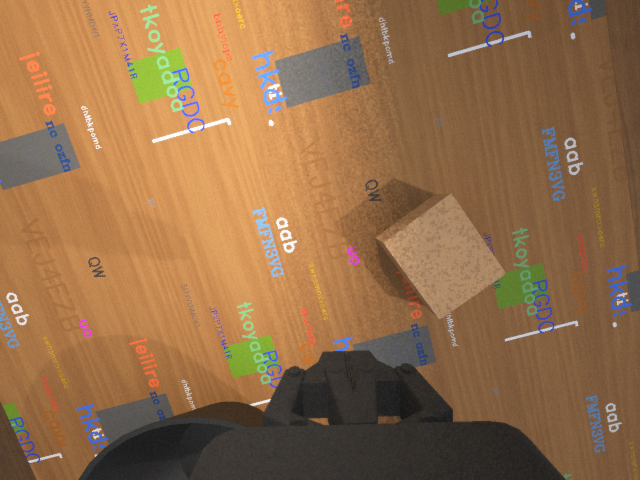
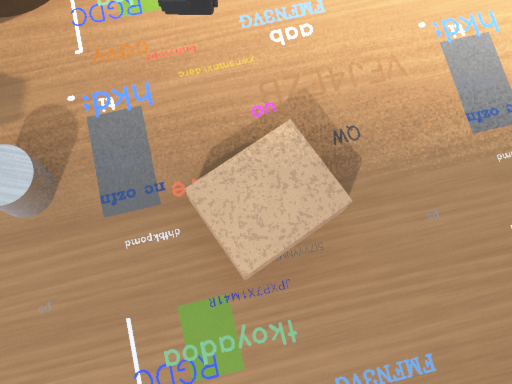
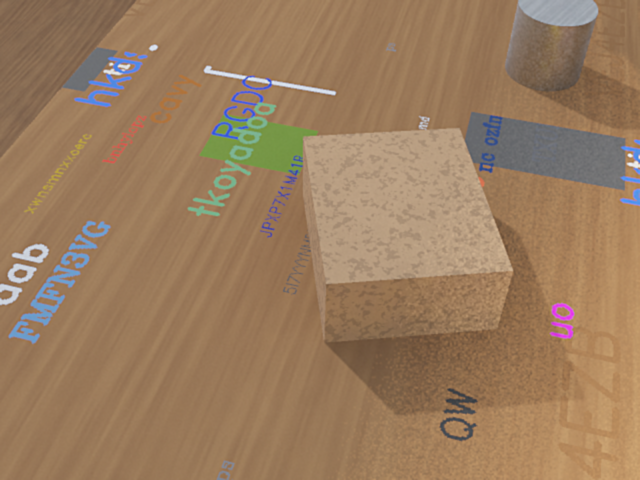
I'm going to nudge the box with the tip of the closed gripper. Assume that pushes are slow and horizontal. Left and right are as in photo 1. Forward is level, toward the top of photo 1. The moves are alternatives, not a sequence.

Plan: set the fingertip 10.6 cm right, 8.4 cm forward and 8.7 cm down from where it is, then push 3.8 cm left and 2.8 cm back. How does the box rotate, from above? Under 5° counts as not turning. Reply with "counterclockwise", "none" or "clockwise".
counterclockwise

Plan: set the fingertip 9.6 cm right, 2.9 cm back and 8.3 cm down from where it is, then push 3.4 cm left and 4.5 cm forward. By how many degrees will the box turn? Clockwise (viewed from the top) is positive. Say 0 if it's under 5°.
36

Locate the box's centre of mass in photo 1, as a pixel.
[437, 254]

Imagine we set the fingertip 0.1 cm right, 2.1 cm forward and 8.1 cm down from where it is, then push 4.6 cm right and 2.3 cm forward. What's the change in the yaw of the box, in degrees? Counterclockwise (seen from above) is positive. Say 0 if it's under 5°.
-32

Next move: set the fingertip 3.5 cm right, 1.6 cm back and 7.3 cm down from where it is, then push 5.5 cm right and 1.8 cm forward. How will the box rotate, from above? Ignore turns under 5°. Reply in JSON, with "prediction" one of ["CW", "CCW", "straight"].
{"prediction": "CCW"}
